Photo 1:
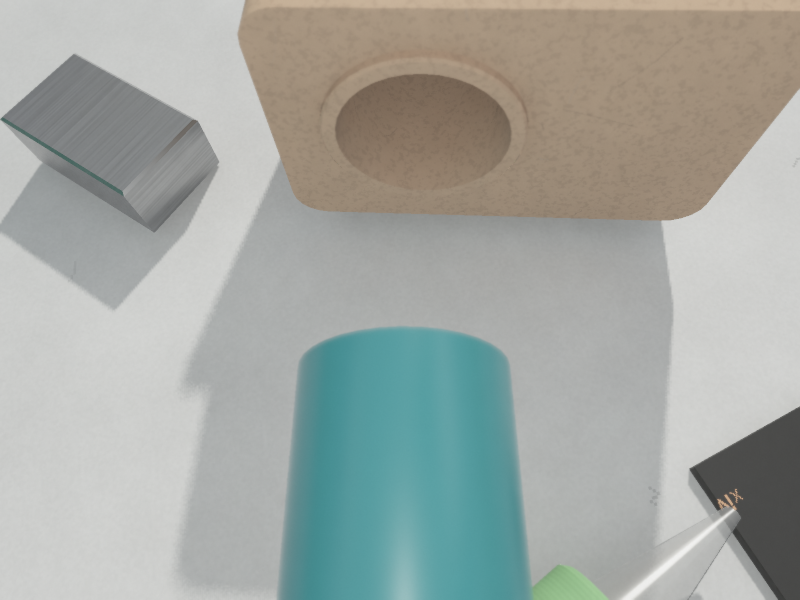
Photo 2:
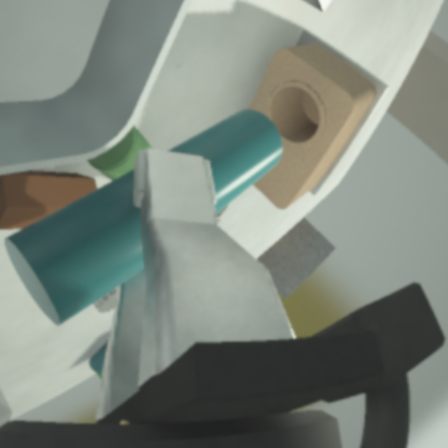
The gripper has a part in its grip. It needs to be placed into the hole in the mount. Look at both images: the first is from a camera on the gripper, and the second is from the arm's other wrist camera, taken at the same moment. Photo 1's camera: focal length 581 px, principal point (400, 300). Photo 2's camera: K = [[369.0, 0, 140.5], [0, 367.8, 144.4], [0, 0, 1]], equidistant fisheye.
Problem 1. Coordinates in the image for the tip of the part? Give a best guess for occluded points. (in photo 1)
(403, 373)

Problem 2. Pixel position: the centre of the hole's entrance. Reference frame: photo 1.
(422, 140)

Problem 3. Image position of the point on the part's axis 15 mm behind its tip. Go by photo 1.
(404, 500)

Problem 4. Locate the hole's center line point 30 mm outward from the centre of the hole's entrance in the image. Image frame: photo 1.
(413, 319)

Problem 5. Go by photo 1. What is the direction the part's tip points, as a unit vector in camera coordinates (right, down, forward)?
[0.00, -0.87, 0.49]

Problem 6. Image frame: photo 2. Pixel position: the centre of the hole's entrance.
(294, 115)

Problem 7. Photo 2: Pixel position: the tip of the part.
(253, 140)

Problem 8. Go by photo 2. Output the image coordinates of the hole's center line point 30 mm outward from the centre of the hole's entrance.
(258, 130)

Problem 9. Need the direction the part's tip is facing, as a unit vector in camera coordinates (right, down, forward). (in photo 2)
[0.74, -0.37, 0.56]

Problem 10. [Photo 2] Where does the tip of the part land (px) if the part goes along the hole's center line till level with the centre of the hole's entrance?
(301, 118)

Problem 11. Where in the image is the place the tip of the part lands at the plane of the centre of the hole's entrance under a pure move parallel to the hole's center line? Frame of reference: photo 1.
(418, 123)

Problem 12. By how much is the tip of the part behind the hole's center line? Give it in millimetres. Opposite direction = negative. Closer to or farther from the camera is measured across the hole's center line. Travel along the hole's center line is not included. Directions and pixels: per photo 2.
-3

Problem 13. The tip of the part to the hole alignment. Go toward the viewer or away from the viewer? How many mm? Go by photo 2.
away, 3 mm

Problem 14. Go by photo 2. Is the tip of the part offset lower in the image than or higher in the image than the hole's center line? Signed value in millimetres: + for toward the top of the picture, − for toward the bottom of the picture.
-3

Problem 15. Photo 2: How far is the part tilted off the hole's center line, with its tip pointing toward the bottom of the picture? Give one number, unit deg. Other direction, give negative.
-6.6

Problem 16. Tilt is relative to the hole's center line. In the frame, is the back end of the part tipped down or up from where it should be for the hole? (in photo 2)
down

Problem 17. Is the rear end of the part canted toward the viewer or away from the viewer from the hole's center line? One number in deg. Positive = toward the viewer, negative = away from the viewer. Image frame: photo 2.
-0.1

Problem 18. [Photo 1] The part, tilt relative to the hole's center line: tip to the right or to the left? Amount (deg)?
left, 3.3°

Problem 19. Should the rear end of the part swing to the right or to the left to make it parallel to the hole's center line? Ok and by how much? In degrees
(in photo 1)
left, 3.3°
